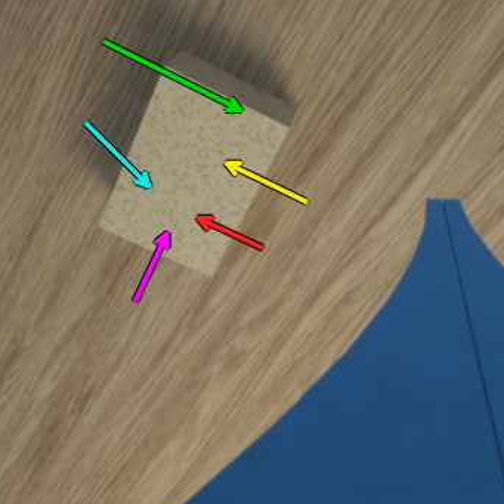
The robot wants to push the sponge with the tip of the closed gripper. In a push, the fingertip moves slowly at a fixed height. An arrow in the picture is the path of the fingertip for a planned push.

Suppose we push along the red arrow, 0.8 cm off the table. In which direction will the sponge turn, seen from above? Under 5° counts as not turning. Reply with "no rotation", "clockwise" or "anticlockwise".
clockwise
